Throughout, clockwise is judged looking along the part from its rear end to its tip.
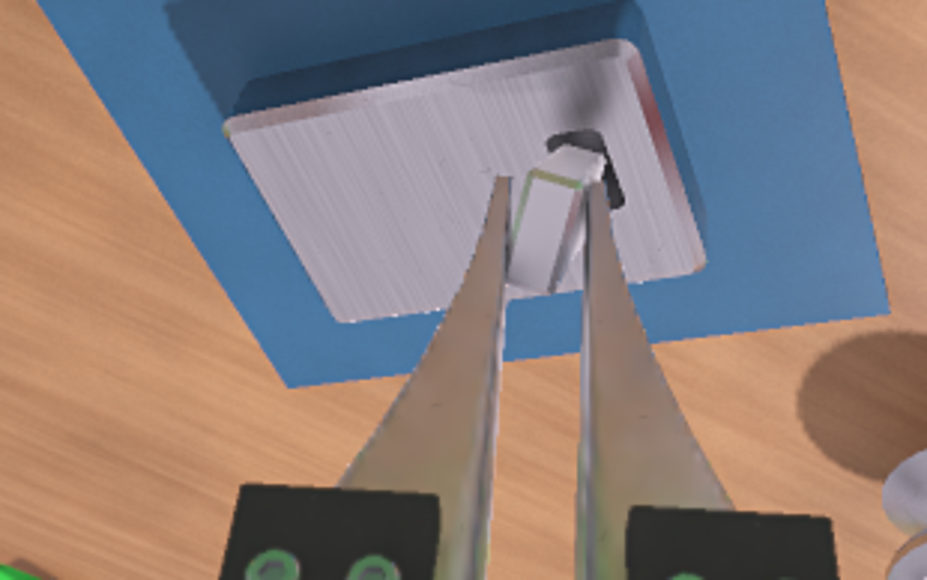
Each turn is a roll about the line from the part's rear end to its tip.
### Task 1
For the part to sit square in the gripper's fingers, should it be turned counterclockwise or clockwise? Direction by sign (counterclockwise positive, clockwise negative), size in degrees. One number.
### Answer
+12.5
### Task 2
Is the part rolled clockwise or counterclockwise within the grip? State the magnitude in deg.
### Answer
Clockwise, 12.5°
